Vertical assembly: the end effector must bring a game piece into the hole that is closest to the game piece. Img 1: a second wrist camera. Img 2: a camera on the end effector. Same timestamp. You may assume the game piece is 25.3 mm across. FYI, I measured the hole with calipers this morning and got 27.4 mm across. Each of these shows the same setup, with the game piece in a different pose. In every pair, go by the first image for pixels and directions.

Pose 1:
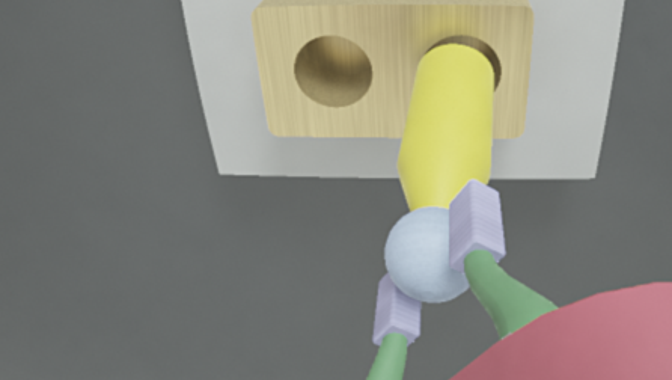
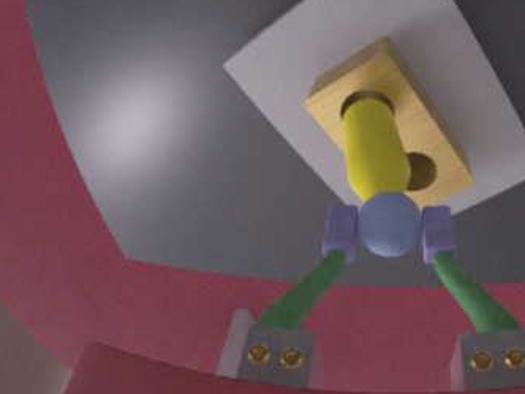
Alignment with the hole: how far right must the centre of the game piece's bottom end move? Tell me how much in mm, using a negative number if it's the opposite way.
1.9
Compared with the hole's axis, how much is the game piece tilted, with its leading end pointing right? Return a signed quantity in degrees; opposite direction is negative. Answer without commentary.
5
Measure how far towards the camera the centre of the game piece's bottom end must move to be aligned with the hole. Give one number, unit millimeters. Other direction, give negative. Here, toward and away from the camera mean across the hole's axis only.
-0.7
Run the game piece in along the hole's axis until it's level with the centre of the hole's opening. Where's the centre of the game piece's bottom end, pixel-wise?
x=454, y=71
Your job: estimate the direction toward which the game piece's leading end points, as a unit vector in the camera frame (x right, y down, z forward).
[0.08, -0.64, 0.76]

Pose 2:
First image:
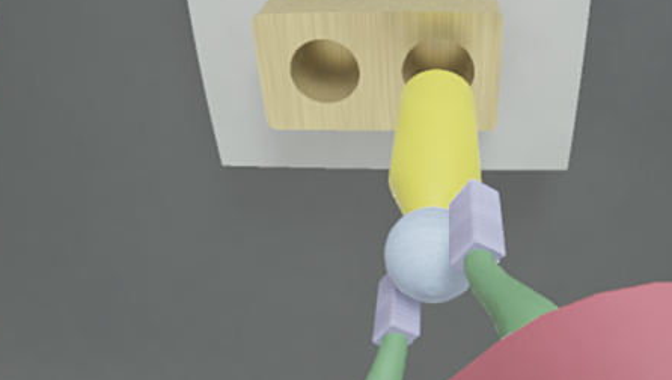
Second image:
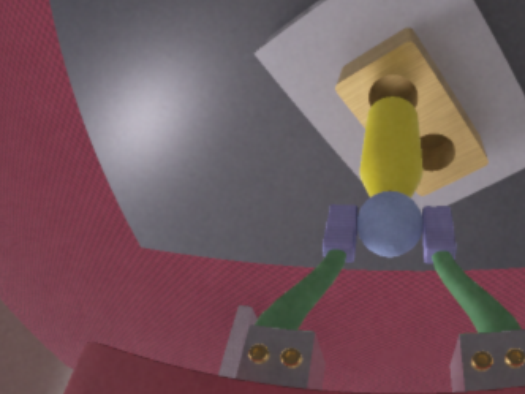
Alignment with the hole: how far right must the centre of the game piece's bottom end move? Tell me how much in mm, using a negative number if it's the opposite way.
0.0
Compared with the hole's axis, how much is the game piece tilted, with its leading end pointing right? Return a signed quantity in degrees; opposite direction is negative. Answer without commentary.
0
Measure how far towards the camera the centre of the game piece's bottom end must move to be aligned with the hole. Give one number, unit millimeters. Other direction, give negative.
0.0
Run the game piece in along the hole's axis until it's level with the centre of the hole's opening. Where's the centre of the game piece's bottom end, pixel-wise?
x=438, y=72
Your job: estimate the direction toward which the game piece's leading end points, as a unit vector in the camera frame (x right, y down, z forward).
[0.00, -0.52, 0.85]

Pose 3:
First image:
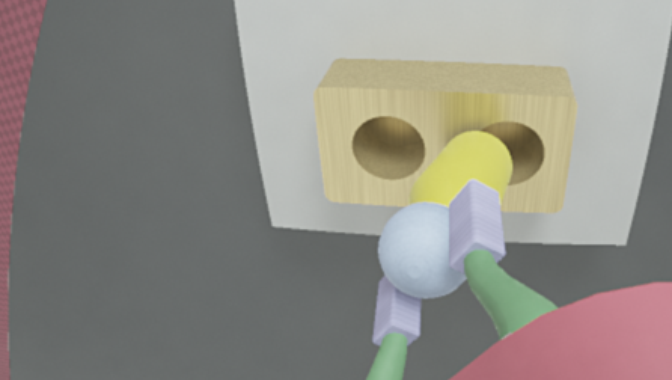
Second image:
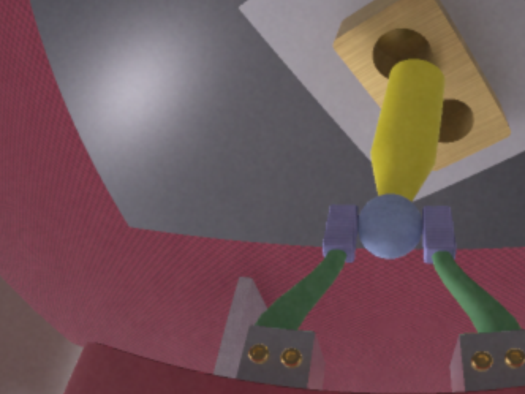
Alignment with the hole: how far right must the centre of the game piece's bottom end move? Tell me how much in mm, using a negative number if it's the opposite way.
10.9
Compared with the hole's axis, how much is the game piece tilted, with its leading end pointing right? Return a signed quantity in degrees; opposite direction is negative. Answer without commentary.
8
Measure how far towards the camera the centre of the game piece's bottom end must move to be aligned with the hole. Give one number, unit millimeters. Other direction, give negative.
0.7
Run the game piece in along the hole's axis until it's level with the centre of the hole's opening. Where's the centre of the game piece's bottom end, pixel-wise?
x=476, y=156
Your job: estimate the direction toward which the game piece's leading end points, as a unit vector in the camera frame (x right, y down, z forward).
[0.21, -0.20, 0.96]

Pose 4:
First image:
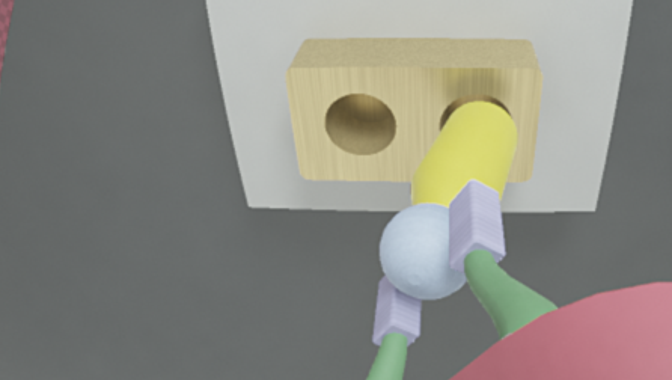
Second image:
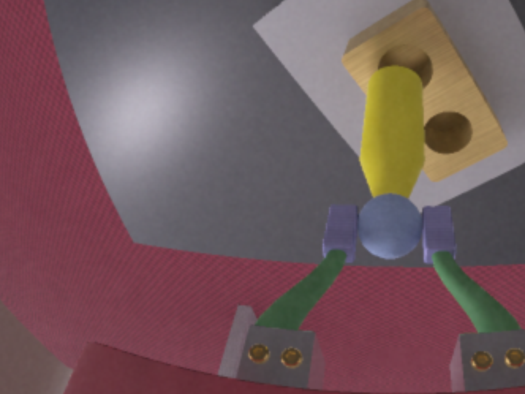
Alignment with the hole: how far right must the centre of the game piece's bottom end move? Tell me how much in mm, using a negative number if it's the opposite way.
-1.7
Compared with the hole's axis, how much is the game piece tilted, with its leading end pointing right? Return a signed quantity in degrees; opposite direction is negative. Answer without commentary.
12
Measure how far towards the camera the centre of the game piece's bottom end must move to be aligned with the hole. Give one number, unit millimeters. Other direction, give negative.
-5.0
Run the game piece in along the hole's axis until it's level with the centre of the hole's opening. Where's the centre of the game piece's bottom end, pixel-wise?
x=479, y=114
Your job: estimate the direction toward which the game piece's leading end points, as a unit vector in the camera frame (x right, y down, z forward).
[0.23, -0.36, 0.91]

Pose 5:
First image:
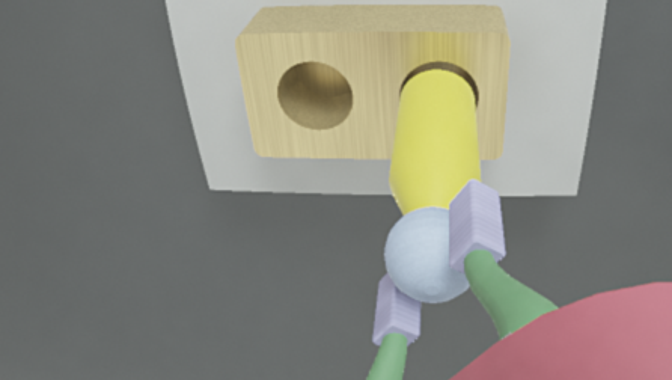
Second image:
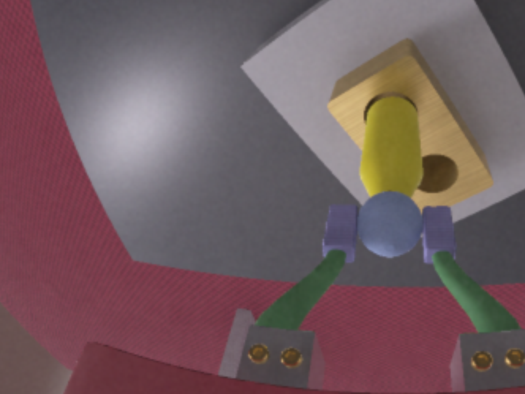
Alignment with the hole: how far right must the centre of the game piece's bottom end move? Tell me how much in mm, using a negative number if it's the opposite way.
0.5
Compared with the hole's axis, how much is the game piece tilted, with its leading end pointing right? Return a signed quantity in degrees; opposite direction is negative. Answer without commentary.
0
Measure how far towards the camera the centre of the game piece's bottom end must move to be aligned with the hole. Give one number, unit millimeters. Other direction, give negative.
0.8
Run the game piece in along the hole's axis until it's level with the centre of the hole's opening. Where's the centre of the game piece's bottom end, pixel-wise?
x=437, y=99
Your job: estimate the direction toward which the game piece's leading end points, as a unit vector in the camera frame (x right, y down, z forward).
[0.00, -0.52, 0.85]

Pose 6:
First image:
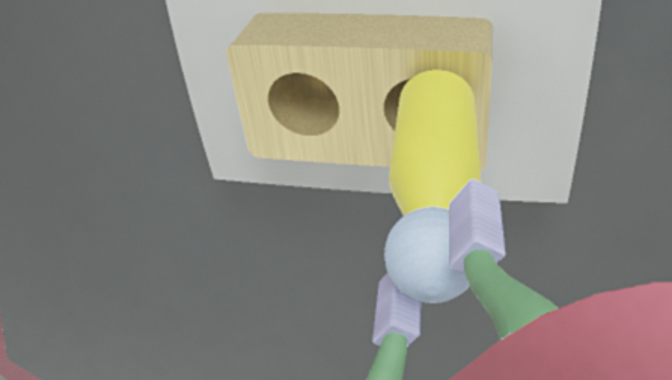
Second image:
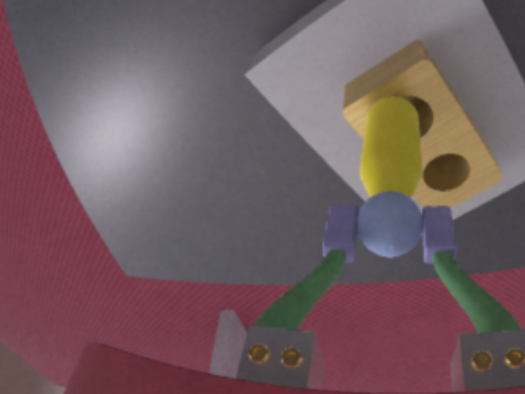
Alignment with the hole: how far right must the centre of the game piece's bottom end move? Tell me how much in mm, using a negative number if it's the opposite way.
-4.5
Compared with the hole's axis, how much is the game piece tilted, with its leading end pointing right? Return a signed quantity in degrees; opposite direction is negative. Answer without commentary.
-4
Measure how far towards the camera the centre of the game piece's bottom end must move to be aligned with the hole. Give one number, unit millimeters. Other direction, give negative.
-5.8
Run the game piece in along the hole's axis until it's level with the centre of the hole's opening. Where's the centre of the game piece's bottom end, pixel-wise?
x=437, y=100
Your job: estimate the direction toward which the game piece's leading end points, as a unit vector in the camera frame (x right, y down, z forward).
[0.00, -0.52, 0.85]
